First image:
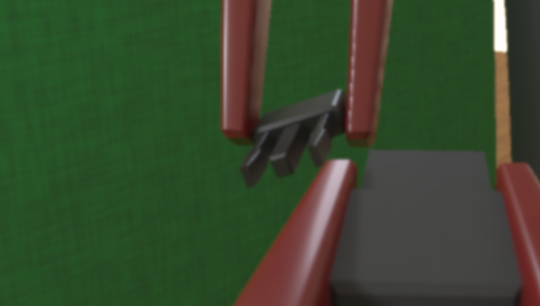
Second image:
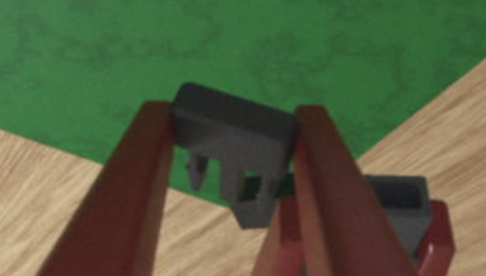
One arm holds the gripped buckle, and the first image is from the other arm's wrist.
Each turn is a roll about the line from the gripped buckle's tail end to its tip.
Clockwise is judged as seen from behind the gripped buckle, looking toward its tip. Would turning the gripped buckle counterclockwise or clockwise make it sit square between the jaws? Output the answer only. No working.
Counterclockwise
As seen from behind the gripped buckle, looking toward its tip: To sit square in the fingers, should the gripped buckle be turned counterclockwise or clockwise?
Counterclockwise
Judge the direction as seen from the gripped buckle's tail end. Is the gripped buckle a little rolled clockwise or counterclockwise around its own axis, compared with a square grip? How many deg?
Clockwise, 19°
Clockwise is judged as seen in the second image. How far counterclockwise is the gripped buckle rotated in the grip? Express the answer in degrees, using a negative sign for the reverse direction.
-19
